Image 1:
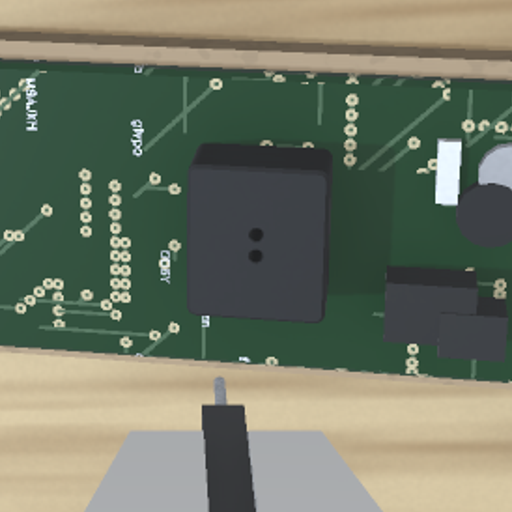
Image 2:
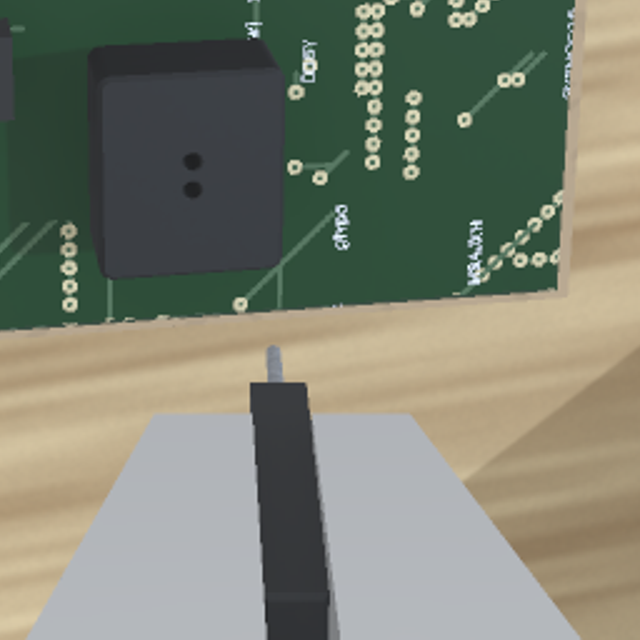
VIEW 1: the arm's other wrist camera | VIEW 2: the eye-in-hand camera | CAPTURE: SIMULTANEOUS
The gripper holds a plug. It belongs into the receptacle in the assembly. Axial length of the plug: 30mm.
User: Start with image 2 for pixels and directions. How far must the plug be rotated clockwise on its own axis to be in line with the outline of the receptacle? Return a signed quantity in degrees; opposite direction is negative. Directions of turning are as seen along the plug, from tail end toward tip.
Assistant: 0

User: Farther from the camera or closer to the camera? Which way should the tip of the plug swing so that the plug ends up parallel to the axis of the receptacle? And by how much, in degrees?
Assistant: closer, 3°

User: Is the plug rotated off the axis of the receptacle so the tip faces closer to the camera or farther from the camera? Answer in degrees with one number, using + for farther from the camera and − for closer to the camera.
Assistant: +3

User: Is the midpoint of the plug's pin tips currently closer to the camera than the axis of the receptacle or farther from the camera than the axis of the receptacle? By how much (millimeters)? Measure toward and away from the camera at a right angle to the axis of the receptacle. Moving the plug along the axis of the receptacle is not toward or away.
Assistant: closer, 0.4 mm

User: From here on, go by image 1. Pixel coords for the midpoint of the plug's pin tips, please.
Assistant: (219, 394)

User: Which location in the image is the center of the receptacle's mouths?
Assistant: (256, 245)

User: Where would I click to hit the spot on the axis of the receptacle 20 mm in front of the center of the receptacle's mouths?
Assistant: (237, 323)

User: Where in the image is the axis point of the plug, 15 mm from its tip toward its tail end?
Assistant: (226, 486)

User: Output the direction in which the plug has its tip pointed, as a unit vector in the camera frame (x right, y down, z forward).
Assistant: [0.00, -0.29, 0.96]

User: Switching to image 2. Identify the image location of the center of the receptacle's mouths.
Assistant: (192, 176)

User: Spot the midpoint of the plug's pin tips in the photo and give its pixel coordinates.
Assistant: (273, 369)

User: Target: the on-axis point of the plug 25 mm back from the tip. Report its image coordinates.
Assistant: (290, 593)

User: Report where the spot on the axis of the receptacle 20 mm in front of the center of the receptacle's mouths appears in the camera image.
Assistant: (234, 283)

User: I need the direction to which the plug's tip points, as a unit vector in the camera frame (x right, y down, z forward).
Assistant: [0.00, -0.29, 0.96]

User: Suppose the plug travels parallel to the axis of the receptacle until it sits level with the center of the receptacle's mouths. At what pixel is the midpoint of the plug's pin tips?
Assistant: (193, 171)

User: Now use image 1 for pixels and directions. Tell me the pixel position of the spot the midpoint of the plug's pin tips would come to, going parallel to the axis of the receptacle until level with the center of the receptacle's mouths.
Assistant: (255, 249)

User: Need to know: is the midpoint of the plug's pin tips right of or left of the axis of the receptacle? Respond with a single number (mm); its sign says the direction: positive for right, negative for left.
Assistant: 0.0

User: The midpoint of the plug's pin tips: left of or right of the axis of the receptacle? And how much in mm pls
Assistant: 0.0 mm
